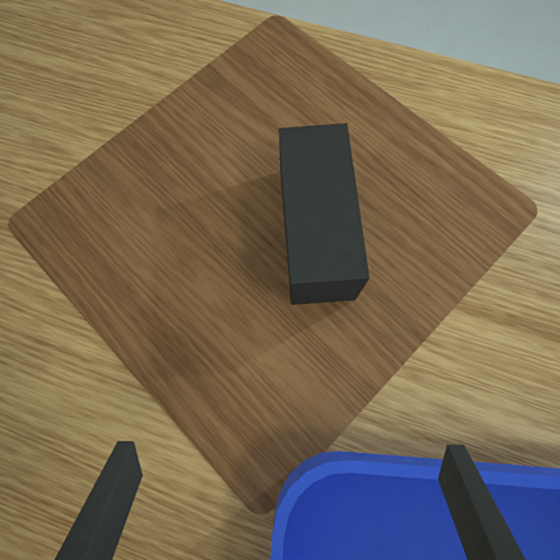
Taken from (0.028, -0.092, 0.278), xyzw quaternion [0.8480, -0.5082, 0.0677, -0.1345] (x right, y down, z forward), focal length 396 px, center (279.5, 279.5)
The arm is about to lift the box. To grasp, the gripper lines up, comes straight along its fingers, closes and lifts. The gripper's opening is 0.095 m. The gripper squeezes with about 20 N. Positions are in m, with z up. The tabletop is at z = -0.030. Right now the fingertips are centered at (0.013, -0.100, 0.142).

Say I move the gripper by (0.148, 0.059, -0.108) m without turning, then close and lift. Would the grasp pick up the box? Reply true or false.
false
